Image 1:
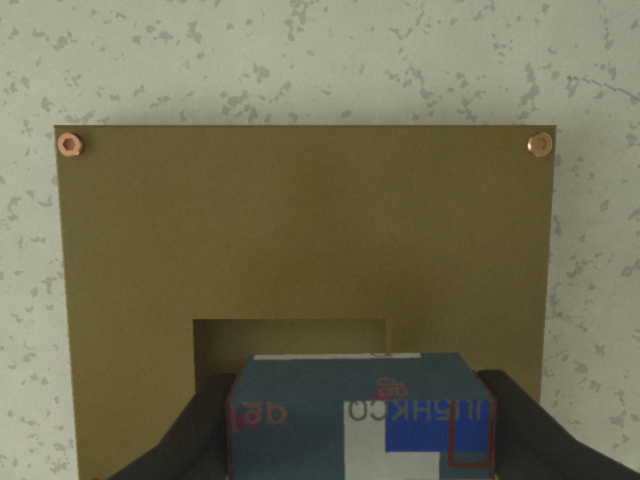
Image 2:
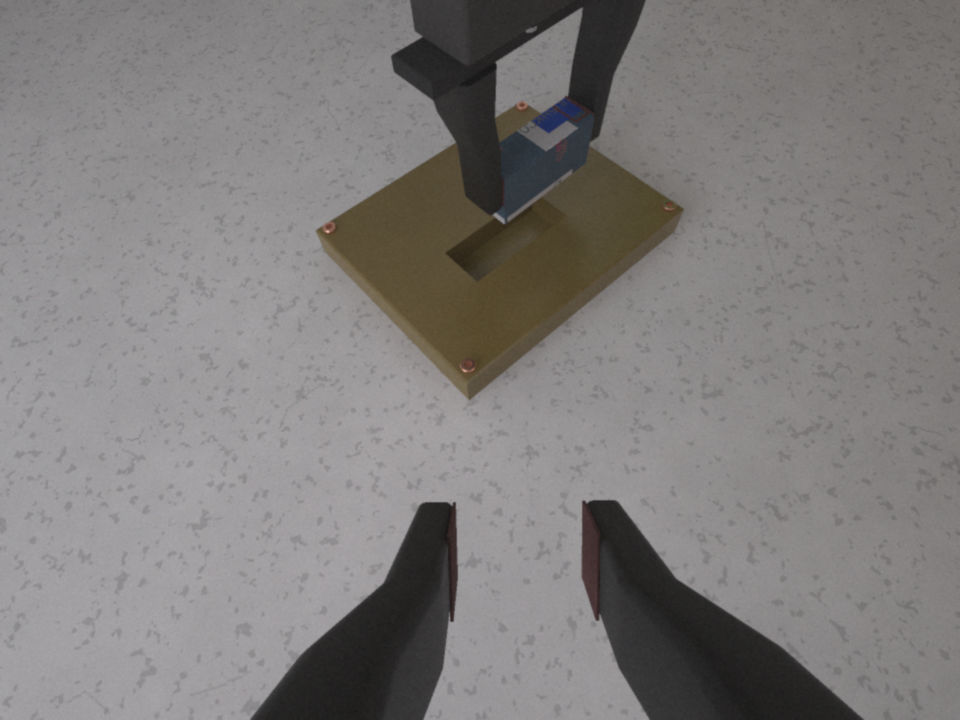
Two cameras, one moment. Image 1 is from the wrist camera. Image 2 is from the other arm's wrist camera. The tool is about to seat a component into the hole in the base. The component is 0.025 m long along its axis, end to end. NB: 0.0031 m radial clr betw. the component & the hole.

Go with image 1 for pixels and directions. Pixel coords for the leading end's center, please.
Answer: (353, 385)
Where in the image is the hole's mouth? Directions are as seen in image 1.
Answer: (292, 356)
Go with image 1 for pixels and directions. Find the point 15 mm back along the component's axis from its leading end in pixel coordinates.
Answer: (357, 415)
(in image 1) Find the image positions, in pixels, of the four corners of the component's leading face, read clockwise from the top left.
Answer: (248, 354), (458, 352), (456, 416), (251, 418)
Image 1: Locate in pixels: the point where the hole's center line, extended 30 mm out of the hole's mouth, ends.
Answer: (286, 404)
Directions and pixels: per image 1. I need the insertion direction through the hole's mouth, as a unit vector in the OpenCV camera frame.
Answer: [-0.01, -0.13, 0.99]
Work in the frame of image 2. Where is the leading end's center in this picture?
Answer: (533, 183)
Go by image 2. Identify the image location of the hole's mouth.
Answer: (506, 234)
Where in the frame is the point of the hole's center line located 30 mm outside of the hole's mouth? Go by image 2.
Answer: (507, 185)
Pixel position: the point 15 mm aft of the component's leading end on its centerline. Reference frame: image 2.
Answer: (535, 156)
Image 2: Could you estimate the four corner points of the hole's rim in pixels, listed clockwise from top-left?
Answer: (444, 252), (533, 190), (566, 215), (477, 281)
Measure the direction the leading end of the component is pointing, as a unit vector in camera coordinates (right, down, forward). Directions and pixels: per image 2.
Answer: [0.04, 0.45, 0.89]
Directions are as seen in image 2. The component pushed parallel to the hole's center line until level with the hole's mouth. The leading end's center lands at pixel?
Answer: (530, 216)
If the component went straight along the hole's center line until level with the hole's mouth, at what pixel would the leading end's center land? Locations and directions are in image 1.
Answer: (348, 355)
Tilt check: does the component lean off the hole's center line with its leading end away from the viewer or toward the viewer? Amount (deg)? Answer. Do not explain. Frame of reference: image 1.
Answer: 1 degree toward
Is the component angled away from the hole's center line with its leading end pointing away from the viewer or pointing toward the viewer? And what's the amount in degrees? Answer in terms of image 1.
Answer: 1 degree toward
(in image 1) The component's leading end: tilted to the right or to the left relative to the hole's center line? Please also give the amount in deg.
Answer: 1 degree right
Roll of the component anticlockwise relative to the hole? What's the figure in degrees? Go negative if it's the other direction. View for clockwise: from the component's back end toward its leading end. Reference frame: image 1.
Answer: +1
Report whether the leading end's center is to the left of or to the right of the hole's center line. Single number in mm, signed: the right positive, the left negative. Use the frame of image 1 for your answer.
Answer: +16.1
